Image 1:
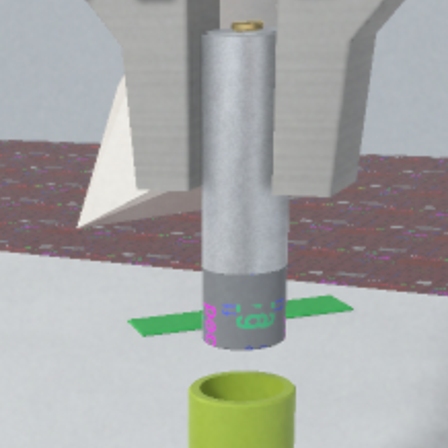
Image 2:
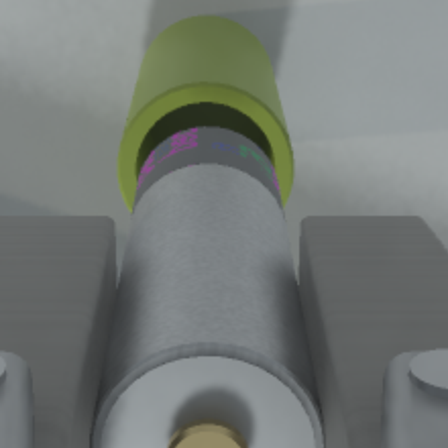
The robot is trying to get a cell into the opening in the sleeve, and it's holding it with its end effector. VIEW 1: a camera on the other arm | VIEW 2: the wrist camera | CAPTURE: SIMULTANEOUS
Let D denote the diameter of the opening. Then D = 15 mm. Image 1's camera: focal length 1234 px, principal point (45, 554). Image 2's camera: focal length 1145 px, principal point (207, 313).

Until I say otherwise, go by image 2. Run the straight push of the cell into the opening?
Yes. It's lined up and straight, so guide it straight in.
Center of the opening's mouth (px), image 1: (241, 387)
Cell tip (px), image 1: (243, 339)
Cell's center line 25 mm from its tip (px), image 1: (245, 193)
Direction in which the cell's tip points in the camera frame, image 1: [0.06, 0.89, 0.45]
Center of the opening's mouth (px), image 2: (205, 171)
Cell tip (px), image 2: (207, 195)
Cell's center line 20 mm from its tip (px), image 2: (207, 269)
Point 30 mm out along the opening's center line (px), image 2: (204, 275)
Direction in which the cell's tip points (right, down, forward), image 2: [0.00, -0.40, 0.92]
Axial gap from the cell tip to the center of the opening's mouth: 8.8 mm
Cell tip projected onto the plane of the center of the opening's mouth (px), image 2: (207, 170)
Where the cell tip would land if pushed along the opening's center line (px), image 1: (243, 387)
